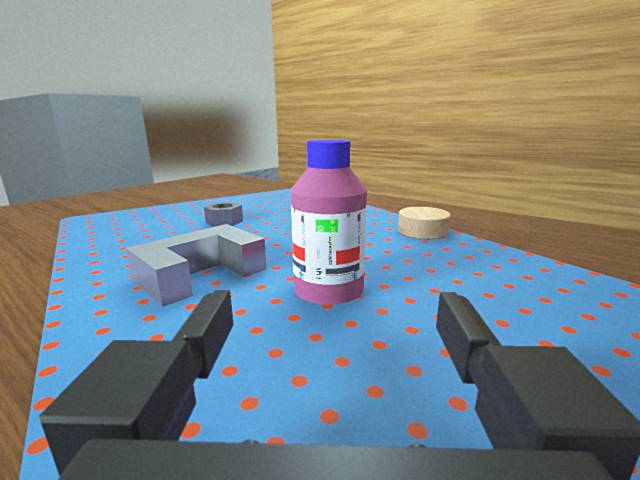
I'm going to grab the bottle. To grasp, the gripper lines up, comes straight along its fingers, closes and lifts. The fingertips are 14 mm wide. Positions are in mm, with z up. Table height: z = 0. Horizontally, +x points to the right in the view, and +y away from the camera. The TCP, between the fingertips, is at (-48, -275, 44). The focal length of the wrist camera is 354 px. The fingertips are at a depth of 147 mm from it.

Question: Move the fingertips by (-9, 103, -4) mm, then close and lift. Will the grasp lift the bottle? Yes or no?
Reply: Yes
